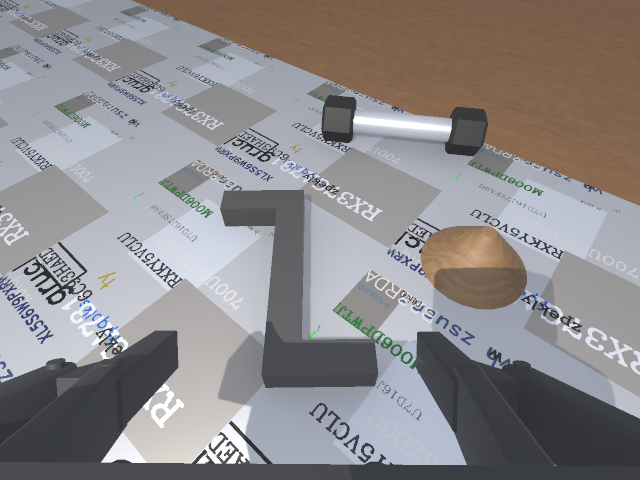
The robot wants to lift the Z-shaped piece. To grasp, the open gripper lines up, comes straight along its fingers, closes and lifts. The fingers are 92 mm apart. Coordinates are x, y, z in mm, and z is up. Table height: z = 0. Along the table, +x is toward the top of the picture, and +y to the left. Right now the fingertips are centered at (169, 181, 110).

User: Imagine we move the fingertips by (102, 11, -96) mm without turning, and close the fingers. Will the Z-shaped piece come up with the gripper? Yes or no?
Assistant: Yes

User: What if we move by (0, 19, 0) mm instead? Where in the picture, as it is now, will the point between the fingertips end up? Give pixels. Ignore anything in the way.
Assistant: (248, 350)

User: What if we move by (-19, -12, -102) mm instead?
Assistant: (325, 457)

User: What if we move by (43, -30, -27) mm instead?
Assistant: (361, 291)

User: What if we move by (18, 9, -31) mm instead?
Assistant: (282, 340)
